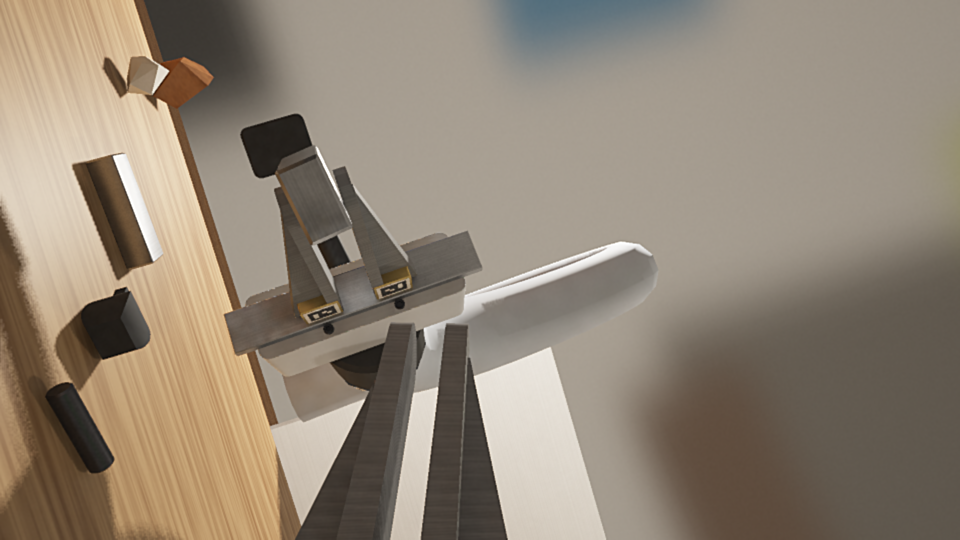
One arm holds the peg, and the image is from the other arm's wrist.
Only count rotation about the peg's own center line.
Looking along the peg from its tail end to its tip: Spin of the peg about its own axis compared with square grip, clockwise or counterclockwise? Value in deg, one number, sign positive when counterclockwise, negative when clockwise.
-6
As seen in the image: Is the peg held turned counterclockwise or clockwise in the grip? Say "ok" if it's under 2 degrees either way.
Counterclockwise
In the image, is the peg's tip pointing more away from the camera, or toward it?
Toward
